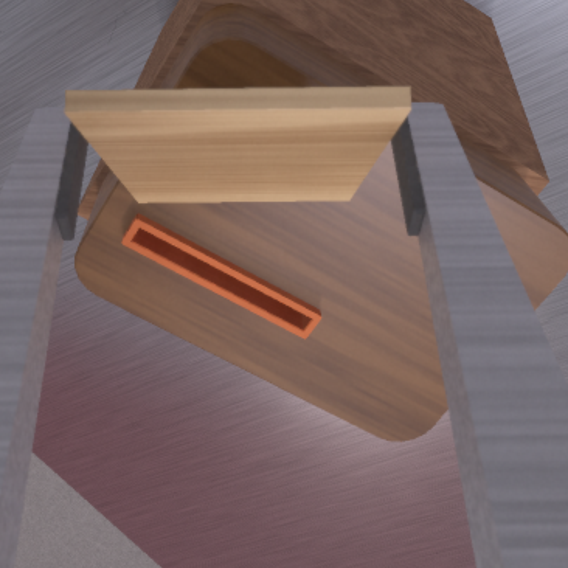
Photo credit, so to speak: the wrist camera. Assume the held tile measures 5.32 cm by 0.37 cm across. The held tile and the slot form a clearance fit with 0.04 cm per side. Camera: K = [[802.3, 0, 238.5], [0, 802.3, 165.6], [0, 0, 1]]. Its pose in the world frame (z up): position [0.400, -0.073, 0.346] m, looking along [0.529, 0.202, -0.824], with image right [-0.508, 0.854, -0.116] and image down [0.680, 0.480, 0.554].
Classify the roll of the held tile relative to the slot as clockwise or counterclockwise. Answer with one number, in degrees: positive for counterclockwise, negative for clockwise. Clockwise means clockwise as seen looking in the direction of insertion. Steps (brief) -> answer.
Across its tip, its midline runs from (138, 196) to (349, 193)
Matched to the slot, that would run from (155, 141) to (334, 249)
So it's rolled about 32° counterclockwise
So: 32
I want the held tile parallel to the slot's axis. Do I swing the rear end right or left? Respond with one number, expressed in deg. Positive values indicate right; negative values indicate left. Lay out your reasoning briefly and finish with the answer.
Tip at (243, 194)
50 mm back along its center line: (240, 147)
If it were straight, that would be at (246, 301)
The difference has a component of 6.5 px left
At about 5.17 px/mm, that's 6.5 / 5.17 = 1.3 mm
Its rear end leans asin(1.3 / 50) = 1° that way, so its tip points right
So: 1
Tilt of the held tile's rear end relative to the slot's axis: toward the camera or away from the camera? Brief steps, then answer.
Tip at (243, 194)
50 mm back along its center line: (240, 147)
If it were straight, that would be at (246, 301)
The difference has a component of 132.4 px toward the camera
At about 4.63 px/mm, that's 132.4 / 4.63 = 28.6 mm
Its rear end leans asin(28.6 / 50) = 35° that way, so its tip points away from the camera
So: toward
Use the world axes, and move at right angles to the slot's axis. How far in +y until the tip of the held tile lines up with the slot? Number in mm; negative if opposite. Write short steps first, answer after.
Move right ≈ -5.1 mm, along [-0.50, 0.86, -0.12]
Move away from the camera ≈ 26.6 mm, along [0.83, 0.51, 0.20]
y: -5.1 × 0.86 + 26.6 × 0.51 = 9.2 mm
So: 9.2
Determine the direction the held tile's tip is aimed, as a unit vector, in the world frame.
[0.65, 0.32, -0.69]
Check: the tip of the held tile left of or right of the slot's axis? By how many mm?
right, 5.1 mm
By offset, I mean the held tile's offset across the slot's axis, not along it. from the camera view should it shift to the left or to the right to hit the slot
to the left
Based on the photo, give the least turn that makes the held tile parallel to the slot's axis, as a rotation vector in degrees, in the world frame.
[-19, 29, -4]
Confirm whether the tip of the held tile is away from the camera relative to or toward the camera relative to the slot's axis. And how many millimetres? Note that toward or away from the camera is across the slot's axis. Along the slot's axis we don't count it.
toward, 26.6 mm
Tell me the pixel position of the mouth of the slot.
(223, 281)
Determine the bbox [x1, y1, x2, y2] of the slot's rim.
[131, 228, 312, 331]
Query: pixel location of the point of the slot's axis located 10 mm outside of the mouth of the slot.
(223, 301)
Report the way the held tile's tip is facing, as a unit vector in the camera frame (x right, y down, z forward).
[0.02, 0.22, 0.98]
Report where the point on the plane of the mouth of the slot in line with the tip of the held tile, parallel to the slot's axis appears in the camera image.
(243, 190)
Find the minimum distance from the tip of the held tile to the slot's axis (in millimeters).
27.1 mm
